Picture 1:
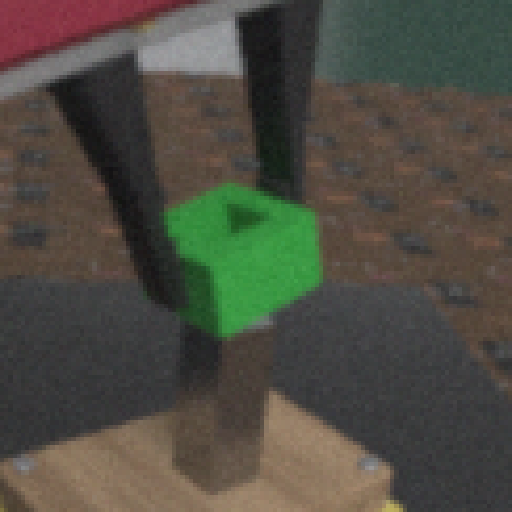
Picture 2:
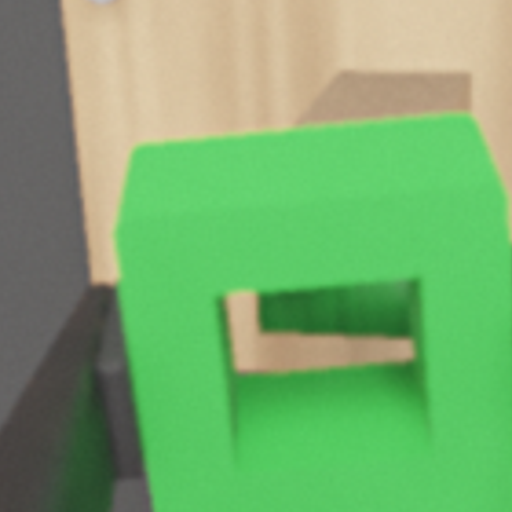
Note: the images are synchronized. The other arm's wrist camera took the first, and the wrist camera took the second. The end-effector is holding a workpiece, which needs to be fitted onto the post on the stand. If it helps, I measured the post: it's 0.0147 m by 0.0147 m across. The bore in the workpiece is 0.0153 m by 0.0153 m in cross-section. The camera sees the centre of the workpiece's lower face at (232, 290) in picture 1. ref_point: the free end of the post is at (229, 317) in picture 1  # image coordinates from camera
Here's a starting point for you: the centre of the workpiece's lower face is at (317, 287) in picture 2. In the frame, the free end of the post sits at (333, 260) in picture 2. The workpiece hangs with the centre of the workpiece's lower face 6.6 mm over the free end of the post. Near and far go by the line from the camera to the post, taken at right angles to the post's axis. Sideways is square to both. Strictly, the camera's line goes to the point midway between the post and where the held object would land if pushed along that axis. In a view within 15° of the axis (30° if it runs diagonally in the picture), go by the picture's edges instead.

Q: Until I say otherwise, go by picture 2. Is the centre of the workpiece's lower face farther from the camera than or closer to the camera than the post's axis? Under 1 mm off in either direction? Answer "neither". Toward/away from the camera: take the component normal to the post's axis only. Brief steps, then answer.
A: Picture 2: leading end at (317, 287), post at (333, 260)
Picture 1: leading end at (232, 290), post at (229, 317)
Let g be the gap along the axis, d the offset away from picture 2's camera, and s the offset to the right in picture 2
s ≈ 0.0 mm
In picture 2 it looks 2.6 mm out along the axis: 0.39 g + 0.92 d = 2.6
In picture 1 it looks 6.0 mm out along the axis: 0.91 g + 0.41 d - 0.07 s = 6.0
Solving: g = 6.6 mm, d = 0.0 mm
Answer: neither
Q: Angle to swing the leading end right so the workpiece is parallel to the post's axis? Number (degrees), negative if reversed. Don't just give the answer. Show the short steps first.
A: Leading end at (317, 287)
10 mm back along its center line: (322, 339)
If it were straight, that would be at (291, 331)
The difference has a component of 30.4 px right
At about 12.65 px/mm, that's 30.4 / 12.65 = 2.4 mm
Its rear end leans asin(2.4 / 10) = 14° that way, so its leading end points left
Answer: 14
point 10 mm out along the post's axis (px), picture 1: (233, 275)
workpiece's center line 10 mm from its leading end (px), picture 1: (225, 249)
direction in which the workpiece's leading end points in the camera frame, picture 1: [0.10, 0.84, 0.53]
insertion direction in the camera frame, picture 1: [-0.12, 0.90, 0.43]
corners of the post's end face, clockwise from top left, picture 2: (247, 178), (413, 182), (416, 340), (257, 333)
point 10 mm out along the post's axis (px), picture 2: (309, 301)
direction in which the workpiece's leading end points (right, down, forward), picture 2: [-0.05, -0.46, 0.89]
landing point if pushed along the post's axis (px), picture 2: (333, 260)
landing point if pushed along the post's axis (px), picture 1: (229, 317)
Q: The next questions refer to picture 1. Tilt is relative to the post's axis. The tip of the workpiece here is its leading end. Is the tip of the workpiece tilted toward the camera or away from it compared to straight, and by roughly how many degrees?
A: Away from the camera, 6°
